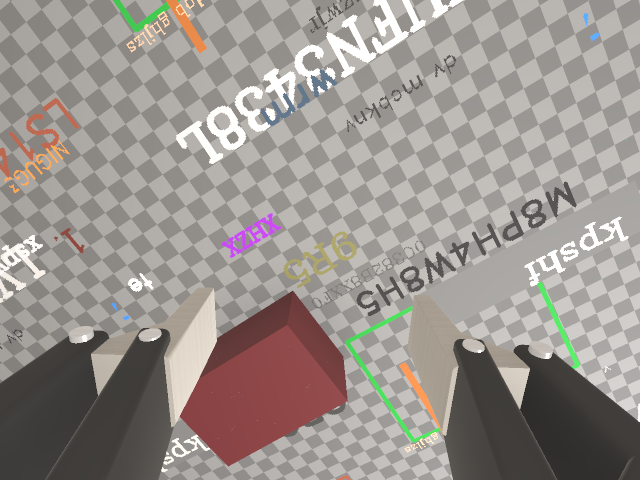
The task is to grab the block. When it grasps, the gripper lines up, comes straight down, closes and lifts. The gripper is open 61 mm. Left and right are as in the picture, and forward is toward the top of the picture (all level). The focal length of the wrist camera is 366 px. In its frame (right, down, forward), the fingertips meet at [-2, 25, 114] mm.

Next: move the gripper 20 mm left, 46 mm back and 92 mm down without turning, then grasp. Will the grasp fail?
Yes.

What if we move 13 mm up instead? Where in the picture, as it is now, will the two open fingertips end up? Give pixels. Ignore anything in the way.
[202, 338] and [421, 346]

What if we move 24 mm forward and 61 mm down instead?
[248, 201] and [382, 206]
